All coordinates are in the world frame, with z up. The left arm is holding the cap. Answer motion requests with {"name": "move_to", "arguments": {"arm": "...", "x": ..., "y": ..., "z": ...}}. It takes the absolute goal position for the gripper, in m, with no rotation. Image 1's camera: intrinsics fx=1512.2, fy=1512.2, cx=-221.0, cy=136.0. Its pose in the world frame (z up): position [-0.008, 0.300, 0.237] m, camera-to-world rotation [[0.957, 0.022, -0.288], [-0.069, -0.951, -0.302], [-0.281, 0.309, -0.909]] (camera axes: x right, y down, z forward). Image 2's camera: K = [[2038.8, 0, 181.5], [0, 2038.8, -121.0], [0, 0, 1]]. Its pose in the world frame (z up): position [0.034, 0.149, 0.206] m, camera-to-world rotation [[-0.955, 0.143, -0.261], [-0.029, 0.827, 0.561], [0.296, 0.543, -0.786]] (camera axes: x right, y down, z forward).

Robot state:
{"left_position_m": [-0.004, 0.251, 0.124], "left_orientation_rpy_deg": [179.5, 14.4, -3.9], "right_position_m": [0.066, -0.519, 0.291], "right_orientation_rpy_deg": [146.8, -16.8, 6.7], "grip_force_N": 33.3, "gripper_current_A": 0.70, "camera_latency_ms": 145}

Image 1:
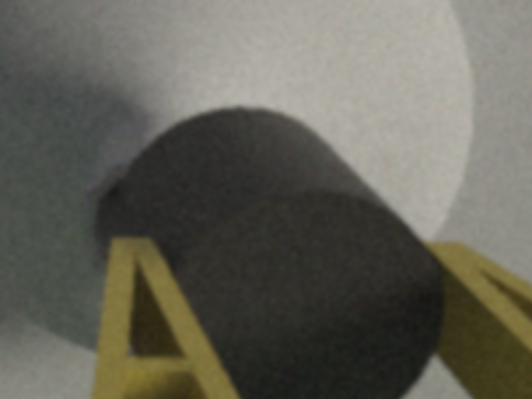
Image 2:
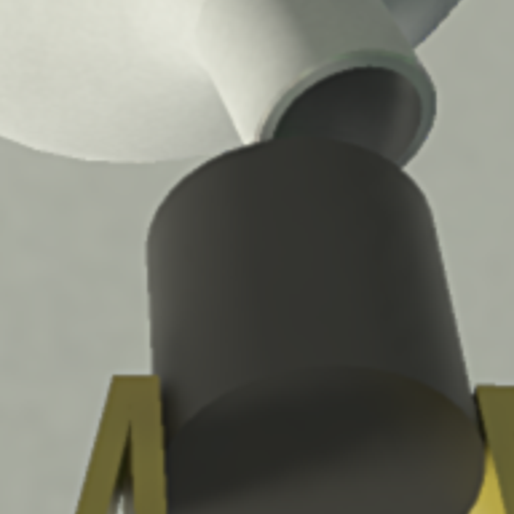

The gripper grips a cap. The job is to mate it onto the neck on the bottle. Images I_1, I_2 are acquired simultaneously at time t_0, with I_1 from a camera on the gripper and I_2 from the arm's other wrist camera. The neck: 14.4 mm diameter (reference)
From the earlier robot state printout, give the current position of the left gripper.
[-0.004, 0.251, 0.124]
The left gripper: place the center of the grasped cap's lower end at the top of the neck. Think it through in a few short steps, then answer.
Now at [-0.004, 0.251, 0.124]
Move by [-0.006, -0.004, -0.006]
x: -0.004 - 0.006 = -0.010
y: 0.251 - 0.004 = 0.247
z: 0.124 - 0.006 = 0.118
So: {"name": "move_to", "arguments": {"arm": "left", "x": -0.010, "y": 0.247, "z": 0.118}}
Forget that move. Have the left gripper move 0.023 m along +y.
{"name": "move_to", "arguments": {"arm": "left", "x": -0.004, "y": 0.274, "z": 0.124}}
